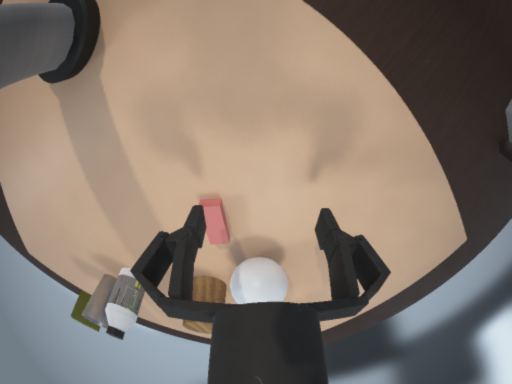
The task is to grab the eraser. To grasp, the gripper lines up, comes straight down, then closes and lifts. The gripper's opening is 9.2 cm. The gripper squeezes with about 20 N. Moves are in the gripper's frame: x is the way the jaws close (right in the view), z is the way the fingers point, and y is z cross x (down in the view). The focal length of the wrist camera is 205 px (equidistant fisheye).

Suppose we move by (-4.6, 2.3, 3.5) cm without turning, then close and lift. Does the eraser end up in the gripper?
Yes.
